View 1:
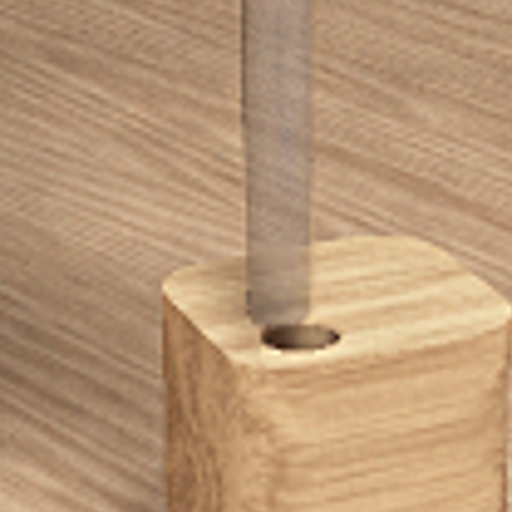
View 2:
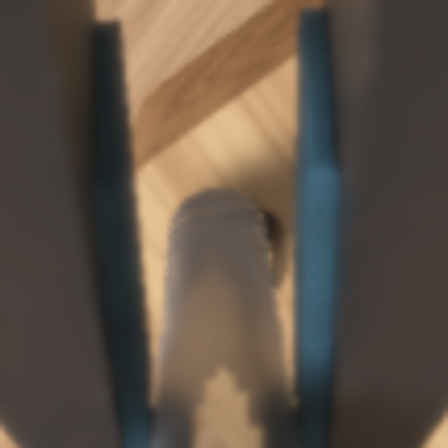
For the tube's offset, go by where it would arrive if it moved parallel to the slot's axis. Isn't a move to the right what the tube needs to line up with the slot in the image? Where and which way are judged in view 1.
Yes
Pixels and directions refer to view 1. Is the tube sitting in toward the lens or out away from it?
in
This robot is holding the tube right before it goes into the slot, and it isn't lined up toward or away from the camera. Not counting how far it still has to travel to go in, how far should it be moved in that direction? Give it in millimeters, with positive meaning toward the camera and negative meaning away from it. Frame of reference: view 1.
-0.9 mm
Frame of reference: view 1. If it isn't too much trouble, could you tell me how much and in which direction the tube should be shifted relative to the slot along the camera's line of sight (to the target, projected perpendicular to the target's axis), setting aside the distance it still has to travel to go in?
0.9 mm away from the camera
